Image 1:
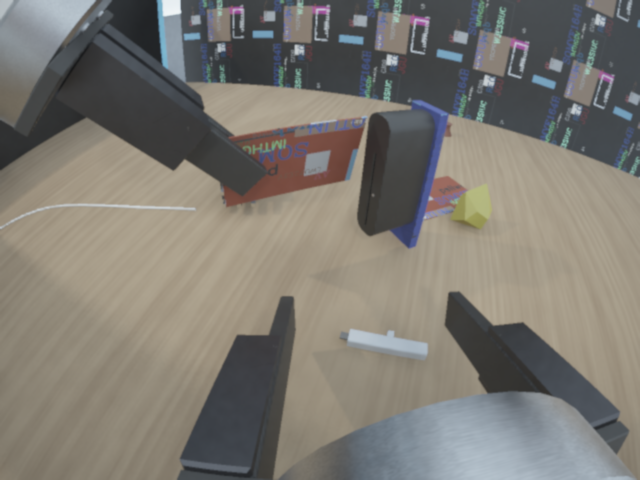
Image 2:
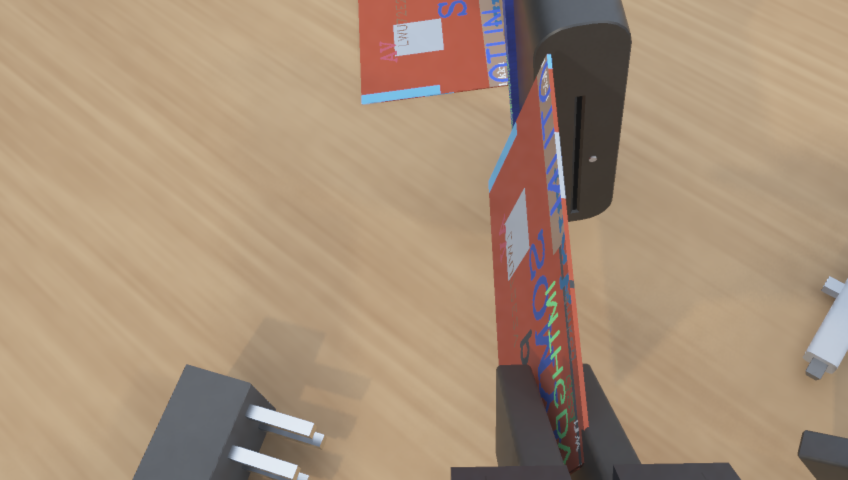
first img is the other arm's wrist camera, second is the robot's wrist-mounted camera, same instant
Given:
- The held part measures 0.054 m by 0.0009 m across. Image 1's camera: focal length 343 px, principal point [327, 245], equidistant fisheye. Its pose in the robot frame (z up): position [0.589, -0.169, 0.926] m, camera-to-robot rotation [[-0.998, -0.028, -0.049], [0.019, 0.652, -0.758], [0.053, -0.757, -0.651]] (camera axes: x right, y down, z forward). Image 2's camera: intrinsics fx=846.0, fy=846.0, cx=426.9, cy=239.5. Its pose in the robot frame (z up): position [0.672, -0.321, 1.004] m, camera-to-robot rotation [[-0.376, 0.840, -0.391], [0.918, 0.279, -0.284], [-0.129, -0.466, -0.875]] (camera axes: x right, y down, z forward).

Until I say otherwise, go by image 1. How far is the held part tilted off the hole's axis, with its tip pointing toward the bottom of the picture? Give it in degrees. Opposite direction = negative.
1

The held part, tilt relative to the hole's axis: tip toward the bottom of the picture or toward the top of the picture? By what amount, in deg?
1° down

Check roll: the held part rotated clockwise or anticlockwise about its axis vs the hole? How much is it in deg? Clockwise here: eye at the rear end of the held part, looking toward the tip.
17° clockwise

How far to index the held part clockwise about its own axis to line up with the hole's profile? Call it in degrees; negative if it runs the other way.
-17

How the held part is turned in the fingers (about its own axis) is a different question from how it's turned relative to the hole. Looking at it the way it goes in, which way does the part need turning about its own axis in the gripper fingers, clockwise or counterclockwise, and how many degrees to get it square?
10° counterclockwise
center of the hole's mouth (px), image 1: [369, 192]
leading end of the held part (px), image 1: [357, 150]
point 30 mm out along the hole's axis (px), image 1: [328, 202]
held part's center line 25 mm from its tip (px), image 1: [321, 156]
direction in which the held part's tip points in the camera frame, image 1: [0.91, -0.25, 0.32]
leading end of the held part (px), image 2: [515, 124]
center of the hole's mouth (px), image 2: [577, 160]
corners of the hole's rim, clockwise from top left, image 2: [577, 100], [582, 99], [577, 209], [572, 210]
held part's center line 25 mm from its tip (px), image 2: [522, 216]
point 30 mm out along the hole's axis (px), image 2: [599, 261]
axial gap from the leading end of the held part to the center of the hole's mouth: 2 mm
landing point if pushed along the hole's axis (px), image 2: [514, 119]
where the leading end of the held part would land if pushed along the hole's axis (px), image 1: [359, 150]

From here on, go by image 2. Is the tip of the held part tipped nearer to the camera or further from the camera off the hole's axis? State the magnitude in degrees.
1° nearer
